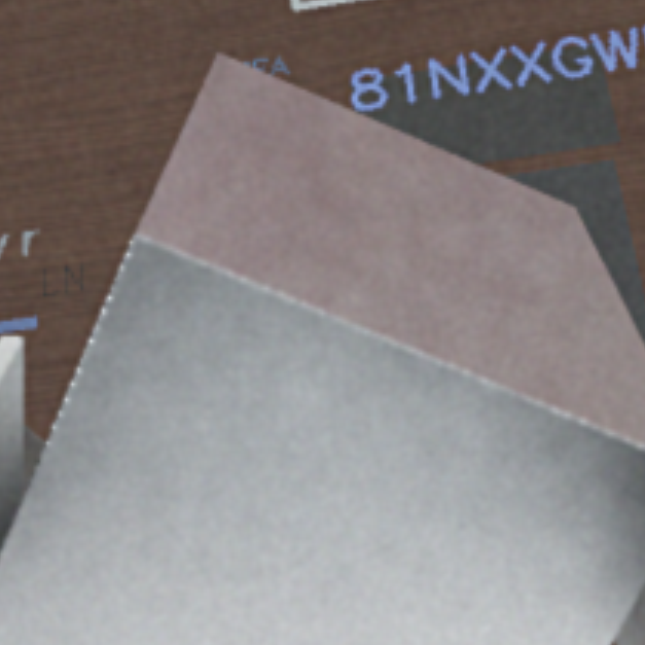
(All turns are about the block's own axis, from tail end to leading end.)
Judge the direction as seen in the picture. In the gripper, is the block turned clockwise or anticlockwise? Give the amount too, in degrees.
Clockwise, 20°

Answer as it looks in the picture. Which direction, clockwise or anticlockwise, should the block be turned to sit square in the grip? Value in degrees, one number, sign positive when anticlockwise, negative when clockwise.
20
